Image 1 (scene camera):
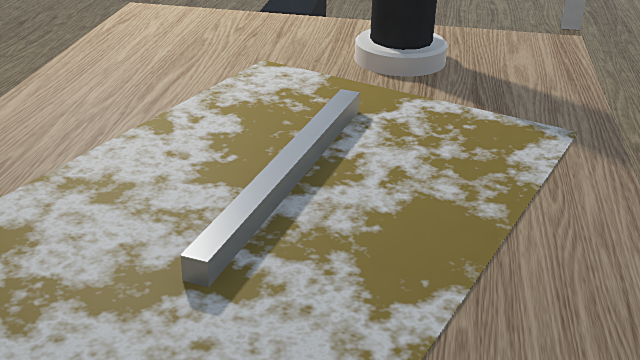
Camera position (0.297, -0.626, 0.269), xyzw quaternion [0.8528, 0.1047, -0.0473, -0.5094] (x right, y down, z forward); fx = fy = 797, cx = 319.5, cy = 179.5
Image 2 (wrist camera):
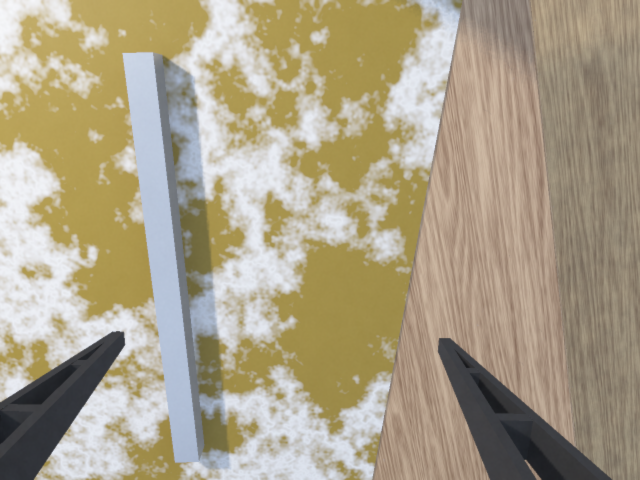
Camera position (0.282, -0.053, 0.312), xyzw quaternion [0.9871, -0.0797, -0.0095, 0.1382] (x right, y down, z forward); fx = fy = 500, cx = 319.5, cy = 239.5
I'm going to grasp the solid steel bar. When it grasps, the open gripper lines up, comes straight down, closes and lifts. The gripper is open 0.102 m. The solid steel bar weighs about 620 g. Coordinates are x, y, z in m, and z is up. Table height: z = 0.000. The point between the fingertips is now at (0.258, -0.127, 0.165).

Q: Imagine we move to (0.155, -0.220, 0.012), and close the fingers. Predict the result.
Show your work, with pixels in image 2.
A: Open fingertips: (97, 379) and (247, 382)
Their height above the table: 0.012 m
Way in: clear.
The fingers overlap it by 0.006 m from their tips.
Width at the pads: 0.016 m
Once gripped, the pads press on it head-on.
Weight: about 620 g
Center of mass: (169, 276), 0.074 m horizontally from the middle of where it's gripped
That's more twist than the pads can resist.
Answer: It swings in the fingers, since they grip too far from its center of mass.

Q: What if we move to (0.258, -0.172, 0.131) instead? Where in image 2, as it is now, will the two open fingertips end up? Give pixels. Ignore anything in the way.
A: (184, 399) and (430, 403)

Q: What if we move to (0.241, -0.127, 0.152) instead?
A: (88, 329) and (379, 335)

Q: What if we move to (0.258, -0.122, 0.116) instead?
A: (165, 273) and (410, 278)
